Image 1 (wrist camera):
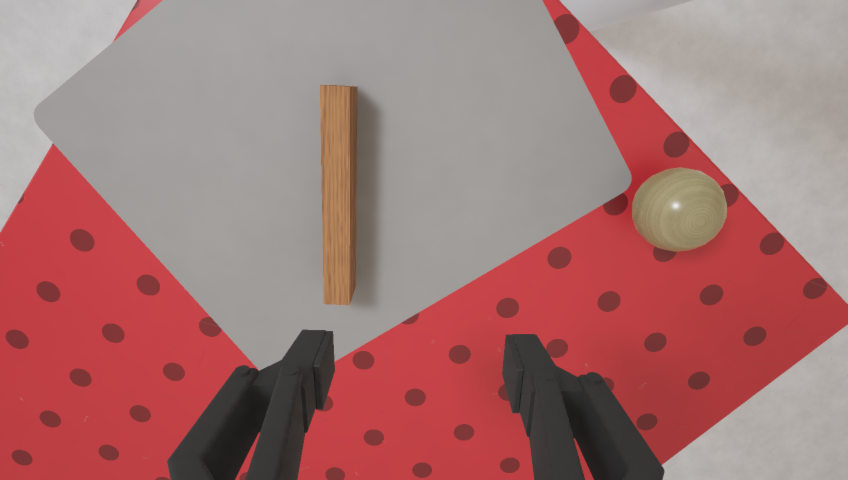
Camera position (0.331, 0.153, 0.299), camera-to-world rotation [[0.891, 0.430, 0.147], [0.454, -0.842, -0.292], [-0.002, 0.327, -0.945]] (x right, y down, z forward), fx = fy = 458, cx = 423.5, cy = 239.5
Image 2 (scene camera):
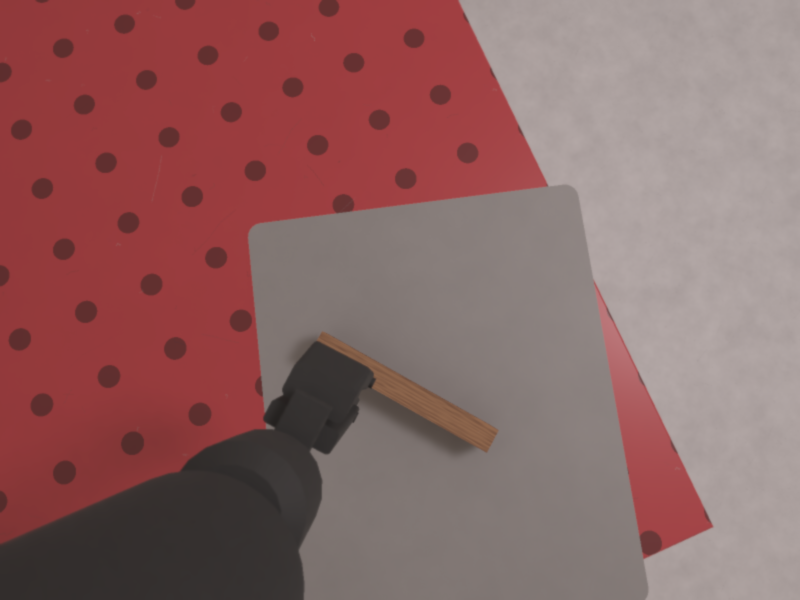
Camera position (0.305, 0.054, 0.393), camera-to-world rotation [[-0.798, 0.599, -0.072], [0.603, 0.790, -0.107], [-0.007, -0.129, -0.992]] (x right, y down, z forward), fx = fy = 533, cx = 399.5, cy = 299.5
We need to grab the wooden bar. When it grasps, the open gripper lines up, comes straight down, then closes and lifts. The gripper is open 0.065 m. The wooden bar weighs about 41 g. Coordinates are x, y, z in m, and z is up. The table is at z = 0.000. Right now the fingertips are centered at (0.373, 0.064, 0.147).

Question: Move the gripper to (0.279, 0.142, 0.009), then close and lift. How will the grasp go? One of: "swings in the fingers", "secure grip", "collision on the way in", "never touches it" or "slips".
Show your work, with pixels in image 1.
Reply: Open fingertips: (282, 55) and (392, 58)
Their height above the table: 0.009 m
Way in: clear.
Between the pads: nothing. They close 0.007 m to the side of it.
Answer: never touches it

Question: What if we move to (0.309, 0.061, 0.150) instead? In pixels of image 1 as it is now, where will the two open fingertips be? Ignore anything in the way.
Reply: (162, 291) and (343, 295)

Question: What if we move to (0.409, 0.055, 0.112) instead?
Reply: (409, 353) and (546, 356)
